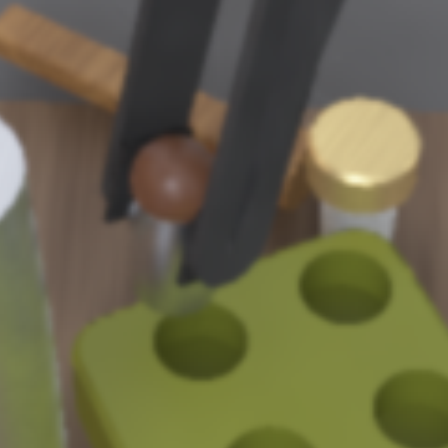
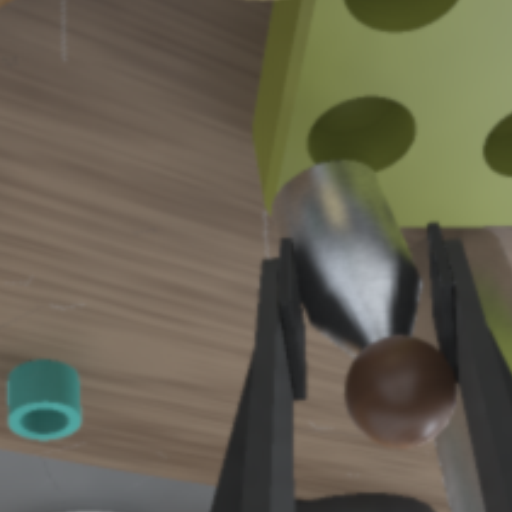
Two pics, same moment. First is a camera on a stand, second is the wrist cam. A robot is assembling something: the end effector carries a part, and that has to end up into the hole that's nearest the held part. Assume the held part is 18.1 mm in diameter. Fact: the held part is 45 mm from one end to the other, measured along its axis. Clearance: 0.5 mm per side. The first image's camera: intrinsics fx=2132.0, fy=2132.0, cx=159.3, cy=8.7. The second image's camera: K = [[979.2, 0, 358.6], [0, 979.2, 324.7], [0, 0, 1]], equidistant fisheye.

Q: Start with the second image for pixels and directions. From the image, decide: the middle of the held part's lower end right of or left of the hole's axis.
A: left

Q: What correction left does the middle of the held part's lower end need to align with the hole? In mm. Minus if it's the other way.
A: -8.5

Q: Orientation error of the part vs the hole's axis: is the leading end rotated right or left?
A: left

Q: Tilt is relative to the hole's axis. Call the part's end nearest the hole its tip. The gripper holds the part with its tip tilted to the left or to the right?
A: The tip is tilted to the left.

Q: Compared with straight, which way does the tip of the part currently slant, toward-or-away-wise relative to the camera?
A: Toward the camera
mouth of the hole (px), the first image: [200, 340]
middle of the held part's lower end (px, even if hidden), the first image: [175, 275]
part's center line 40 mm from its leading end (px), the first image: [175, 170]
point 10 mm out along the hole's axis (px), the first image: [200, 311]
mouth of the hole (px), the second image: [361, 137]
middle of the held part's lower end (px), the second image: [324, 196]
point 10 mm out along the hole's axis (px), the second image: [373, 179]
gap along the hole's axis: 12.1 mm
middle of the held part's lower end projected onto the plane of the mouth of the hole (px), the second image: [312, 144]
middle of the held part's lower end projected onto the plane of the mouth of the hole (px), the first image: [176, 312]
